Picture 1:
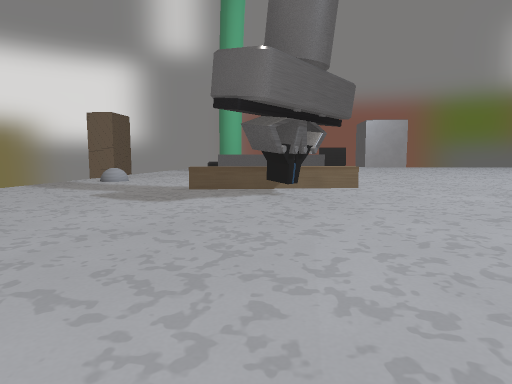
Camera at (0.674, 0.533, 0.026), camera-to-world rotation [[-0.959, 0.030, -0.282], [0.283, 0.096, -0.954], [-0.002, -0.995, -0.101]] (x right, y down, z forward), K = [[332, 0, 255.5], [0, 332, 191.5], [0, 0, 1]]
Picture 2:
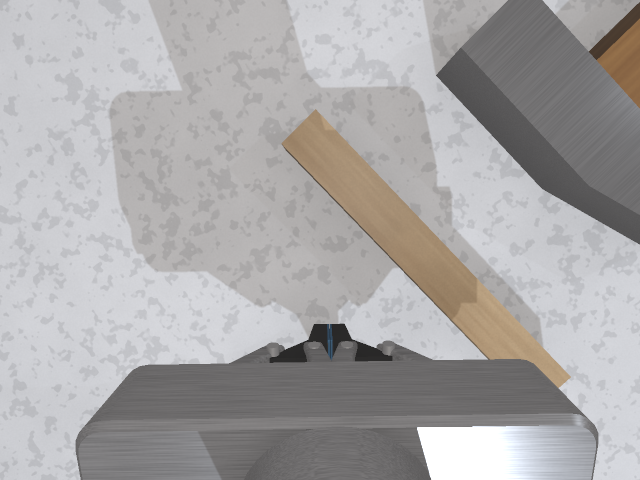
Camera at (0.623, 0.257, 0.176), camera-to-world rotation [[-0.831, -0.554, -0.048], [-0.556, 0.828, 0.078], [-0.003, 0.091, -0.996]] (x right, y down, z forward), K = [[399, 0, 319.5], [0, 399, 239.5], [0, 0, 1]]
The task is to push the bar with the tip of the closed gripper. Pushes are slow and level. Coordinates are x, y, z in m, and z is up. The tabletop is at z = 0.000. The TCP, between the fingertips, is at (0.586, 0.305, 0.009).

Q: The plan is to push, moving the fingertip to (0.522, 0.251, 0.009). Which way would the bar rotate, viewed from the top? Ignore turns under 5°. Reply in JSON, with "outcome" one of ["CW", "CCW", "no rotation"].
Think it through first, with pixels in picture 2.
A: The push goes from (329, 344) to (524, 324).
In picture 2, it goes mostly right.
The center of mass is at (423, 259).
The push's line passes below the center of mass.
Pushing right, below the center of mass, turns it counterclockwise.
Answer: {"outcome": "CCW"}
